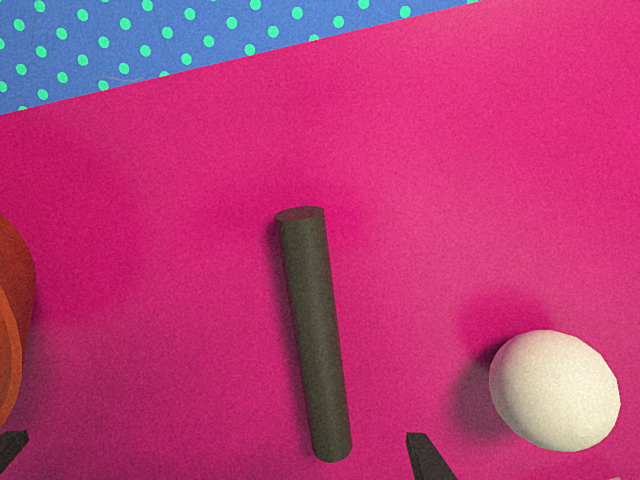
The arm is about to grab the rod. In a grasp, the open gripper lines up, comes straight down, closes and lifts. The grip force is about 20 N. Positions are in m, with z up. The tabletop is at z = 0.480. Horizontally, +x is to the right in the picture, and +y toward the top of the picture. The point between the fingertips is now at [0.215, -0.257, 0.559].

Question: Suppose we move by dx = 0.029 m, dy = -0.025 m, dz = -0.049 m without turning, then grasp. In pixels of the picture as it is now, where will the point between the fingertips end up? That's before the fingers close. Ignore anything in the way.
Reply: [319, 391]

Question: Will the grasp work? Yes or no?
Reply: No

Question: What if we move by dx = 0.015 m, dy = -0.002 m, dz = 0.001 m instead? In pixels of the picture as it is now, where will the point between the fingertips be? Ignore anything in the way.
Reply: [269, 445]

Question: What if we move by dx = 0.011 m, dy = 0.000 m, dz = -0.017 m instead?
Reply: [265, 394]

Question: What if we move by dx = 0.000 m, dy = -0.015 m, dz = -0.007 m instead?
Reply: [226, 456]

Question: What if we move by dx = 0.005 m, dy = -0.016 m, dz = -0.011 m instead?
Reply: [245, 447]

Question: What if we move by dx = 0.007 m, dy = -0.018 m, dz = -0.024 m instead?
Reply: [257, 422]

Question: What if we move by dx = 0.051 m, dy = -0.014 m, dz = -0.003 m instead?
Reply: [390, 464]
